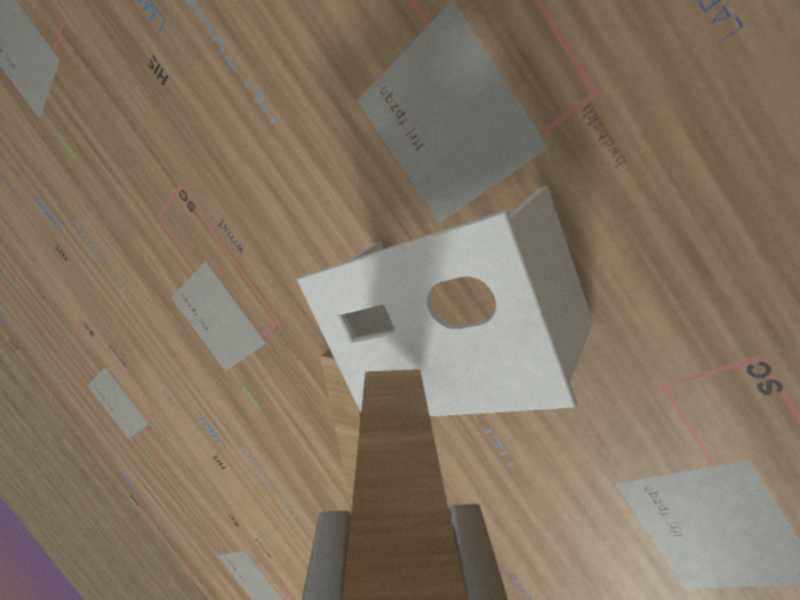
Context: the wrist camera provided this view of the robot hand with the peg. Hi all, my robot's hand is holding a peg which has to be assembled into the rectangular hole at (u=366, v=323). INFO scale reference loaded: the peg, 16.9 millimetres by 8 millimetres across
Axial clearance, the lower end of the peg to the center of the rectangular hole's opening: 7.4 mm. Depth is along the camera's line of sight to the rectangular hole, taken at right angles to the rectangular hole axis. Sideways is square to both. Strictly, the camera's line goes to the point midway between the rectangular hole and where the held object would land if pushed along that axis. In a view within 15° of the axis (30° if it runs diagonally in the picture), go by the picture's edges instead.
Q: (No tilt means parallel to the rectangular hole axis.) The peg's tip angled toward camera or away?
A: away

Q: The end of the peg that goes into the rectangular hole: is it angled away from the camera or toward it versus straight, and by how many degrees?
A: Away from the camera, 31°

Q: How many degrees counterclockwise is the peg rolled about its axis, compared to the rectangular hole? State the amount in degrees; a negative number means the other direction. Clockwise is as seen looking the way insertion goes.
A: -21

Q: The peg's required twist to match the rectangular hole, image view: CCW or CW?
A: CCW

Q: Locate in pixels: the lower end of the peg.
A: (393, 382)

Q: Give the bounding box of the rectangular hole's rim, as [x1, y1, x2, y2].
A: [339, 305, 395, 341]

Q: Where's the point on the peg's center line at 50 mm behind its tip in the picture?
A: (397, 474)

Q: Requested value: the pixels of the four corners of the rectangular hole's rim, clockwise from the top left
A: (339, 315), (382, 305), (395, 332), (351, 341)

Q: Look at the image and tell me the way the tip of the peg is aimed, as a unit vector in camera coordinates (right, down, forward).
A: [-0.03, -0.22, 0.97]

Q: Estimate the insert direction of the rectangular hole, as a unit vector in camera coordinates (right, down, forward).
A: [0.48, -0.41, 0.78]

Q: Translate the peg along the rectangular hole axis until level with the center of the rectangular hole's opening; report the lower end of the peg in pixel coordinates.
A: (404, 369)
